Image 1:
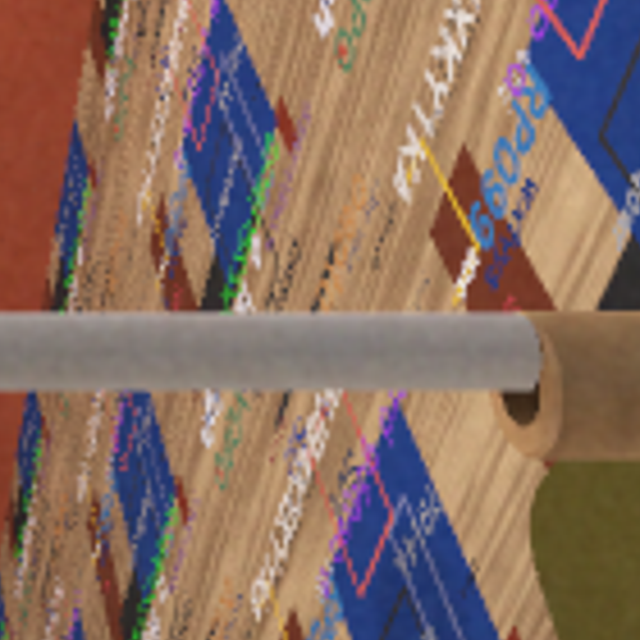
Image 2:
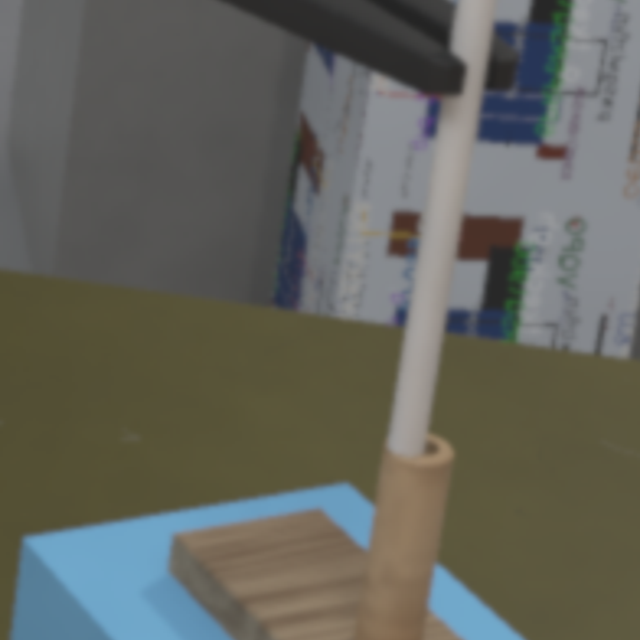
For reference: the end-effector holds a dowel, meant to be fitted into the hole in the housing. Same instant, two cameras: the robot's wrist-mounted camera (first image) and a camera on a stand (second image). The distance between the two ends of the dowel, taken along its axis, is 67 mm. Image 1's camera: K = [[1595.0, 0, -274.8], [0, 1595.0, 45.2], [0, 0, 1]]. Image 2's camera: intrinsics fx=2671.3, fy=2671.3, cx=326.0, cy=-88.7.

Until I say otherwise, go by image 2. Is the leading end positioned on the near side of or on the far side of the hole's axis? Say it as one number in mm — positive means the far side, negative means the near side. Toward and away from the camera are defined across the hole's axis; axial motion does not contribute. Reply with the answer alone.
-1

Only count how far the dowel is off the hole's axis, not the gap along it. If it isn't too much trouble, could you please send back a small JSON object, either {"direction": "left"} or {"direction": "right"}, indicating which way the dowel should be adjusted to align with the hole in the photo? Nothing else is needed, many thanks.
{"direction": "right"}

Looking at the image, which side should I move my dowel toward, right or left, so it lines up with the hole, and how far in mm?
Right, 2 mm
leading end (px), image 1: [521, 352]
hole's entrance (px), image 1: [519, 384]
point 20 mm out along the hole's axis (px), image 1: [214, 384]
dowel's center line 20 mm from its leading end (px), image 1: [215, 352]
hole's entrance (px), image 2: [419, 446]
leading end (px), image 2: [405, 447]
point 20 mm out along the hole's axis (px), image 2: [441, 311]
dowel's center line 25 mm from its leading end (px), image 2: [433, 277]
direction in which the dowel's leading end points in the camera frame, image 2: [-0.14, 0.96, 0.26]
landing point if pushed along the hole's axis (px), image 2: [405, 448]
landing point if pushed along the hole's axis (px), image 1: [523, 352]
